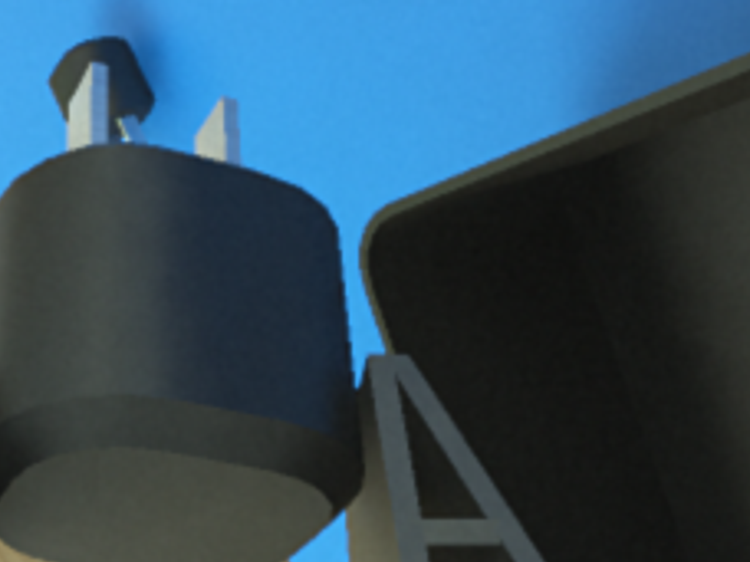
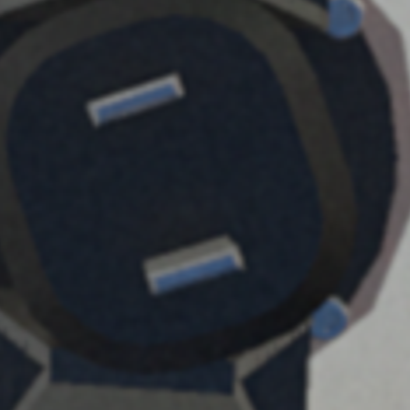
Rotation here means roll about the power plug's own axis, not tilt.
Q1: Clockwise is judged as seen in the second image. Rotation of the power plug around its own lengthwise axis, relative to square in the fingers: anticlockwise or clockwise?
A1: Anticlockwise
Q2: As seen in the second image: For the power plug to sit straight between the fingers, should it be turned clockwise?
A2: Yes
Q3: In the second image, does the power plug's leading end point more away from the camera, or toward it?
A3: Toward
